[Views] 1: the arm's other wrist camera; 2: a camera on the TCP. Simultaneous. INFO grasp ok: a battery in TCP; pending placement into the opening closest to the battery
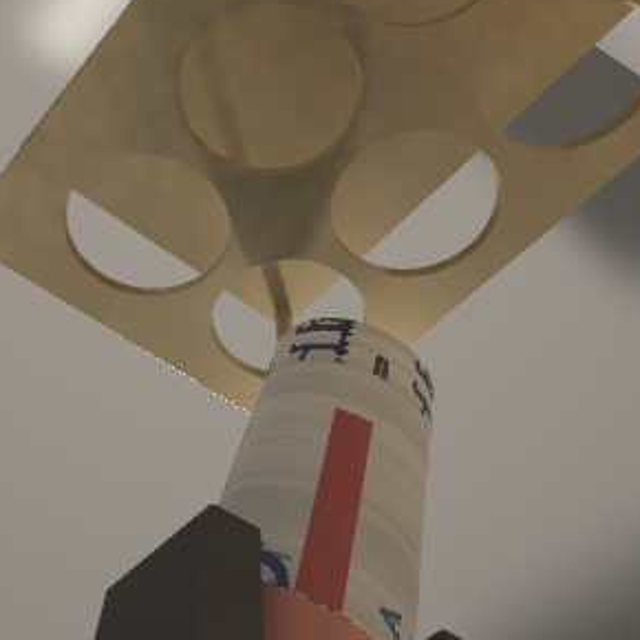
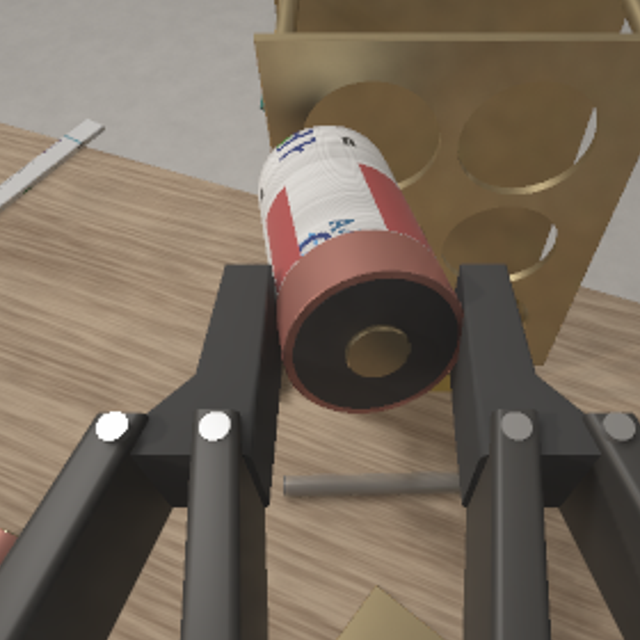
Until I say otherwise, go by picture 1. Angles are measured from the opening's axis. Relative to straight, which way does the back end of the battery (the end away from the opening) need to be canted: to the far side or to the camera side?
Camera side
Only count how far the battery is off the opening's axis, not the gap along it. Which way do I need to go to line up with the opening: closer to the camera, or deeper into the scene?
Closer to the camera.
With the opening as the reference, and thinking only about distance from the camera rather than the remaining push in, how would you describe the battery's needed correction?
Closer to the camera
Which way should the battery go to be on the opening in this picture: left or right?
left
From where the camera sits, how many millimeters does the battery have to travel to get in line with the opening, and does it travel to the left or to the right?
11.4 mm, to the left
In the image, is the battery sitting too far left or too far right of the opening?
Right
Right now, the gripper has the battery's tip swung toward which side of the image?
Right
